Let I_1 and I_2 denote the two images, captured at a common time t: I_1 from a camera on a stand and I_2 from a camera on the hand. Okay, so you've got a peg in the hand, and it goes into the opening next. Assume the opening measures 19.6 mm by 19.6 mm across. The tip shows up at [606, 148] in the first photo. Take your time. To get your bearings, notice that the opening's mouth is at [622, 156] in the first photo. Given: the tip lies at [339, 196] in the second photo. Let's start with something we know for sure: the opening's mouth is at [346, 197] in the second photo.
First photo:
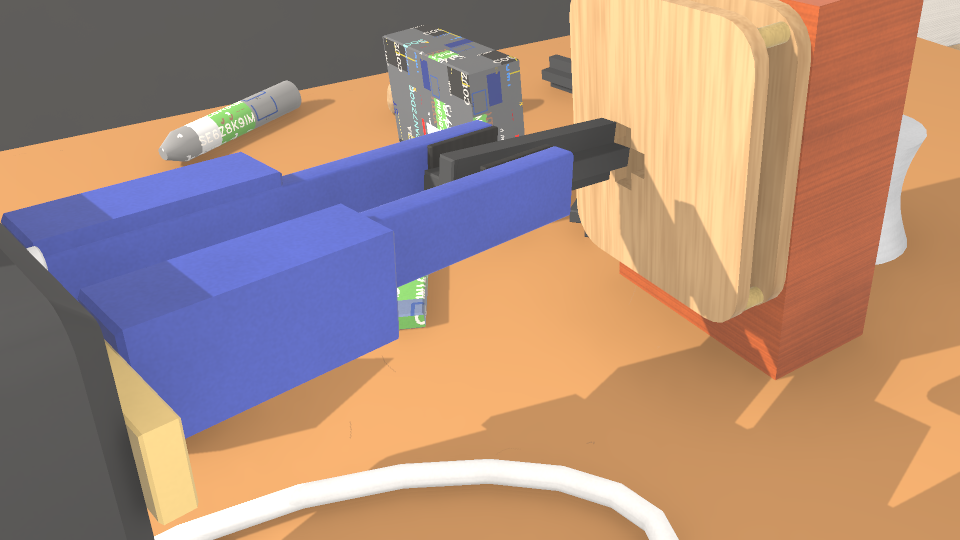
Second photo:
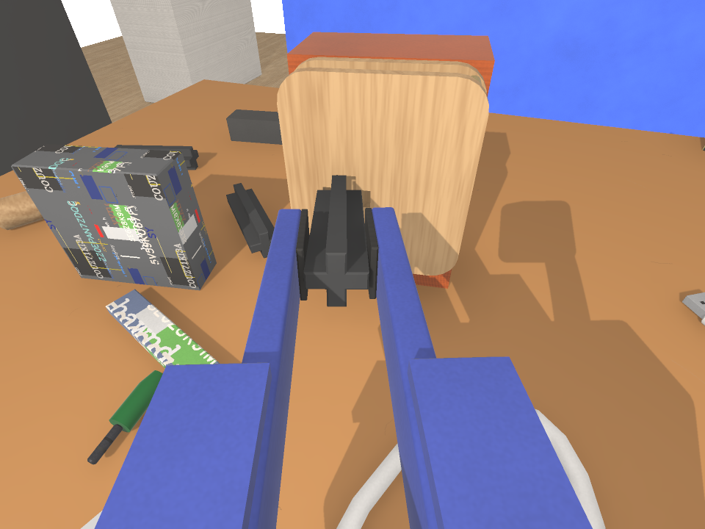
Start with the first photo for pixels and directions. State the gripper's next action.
Tilt the peg's back end 3° toward the bottom of the picture and 15° to the far side, pivoting on its tip. Shift the peg 3.6 mm toward the bottom of the picture. Then push it straight in.

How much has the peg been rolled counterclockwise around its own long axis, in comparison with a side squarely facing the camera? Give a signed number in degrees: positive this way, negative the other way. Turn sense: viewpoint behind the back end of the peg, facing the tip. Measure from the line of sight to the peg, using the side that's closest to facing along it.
-27
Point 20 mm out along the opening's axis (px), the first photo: [566, 175]
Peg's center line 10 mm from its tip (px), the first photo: [583, 154]
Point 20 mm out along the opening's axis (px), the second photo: [335, 225]
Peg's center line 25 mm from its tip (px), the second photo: [338, 223]
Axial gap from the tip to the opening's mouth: 4.3 mm
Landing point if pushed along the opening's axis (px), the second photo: [341, 190]
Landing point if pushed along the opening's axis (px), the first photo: [618, 144]

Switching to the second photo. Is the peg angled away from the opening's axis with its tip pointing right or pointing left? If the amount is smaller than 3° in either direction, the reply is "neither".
Left

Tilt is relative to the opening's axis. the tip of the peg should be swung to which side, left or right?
right
